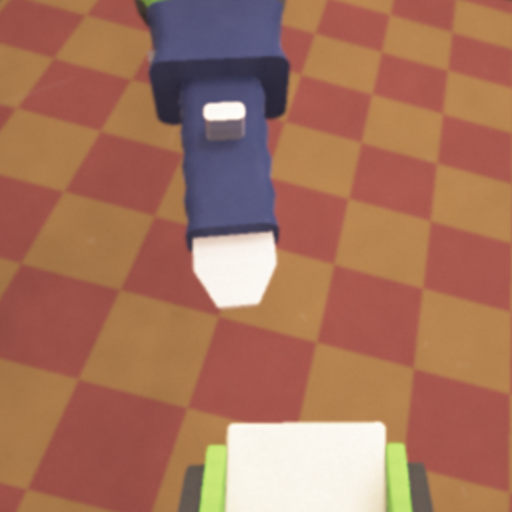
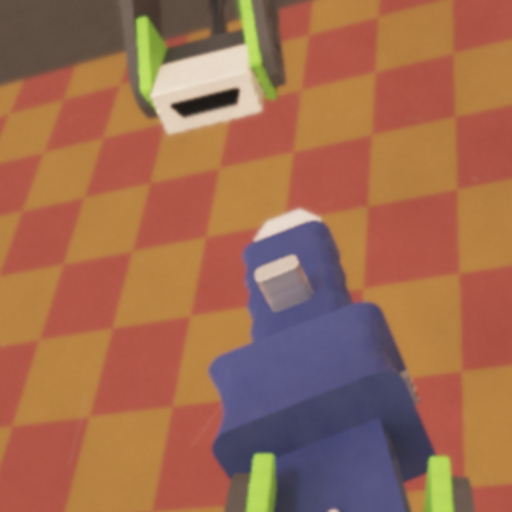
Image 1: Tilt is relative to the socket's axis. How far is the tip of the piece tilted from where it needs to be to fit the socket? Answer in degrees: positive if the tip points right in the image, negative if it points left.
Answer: +7°
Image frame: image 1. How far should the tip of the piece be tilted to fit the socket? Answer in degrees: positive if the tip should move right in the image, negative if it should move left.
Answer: -7°
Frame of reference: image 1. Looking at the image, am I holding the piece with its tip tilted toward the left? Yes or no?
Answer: No
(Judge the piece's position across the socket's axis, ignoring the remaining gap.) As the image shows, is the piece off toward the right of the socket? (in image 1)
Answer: No
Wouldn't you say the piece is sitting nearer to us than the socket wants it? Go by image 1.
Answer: No
